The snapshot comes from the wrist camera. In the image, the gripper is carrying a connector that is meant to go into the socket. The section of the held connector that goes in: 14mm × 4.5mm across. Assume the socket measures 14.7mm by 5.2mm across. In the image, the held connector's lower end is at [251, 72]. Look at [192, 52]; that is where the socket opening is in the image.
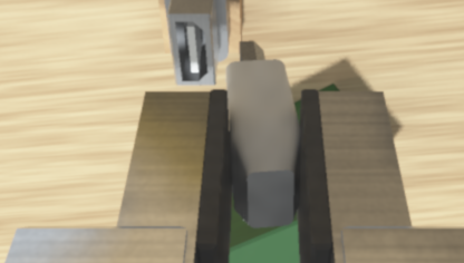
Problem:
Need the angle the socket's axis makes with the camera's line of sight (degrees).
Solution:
40°

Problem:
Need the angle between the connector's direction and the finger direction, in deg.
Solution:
12°

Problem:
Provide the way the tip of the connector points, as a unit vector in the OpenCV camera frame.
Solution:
[-0.09, -0.49, 0.87]

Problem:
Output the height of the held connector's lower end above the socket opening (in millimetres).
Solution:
2 mm

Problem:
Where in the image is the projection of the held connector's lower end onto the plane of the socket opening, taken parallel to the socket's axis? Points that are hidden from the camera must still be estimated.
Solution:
[252, 64]

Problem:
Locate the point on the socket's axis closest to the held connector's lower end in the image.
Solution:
[191, 61]

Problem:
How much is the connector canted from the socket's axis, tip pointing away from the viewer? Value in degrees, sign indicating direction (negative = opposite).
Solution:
11

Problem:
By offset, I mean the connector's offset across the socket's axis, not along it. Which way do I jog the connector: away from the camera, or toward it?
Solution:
toward

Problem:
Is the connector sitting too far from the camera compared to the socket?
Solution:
Yes

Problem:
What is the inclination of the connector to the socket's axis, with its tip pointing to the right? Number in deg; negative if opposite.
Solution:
-4
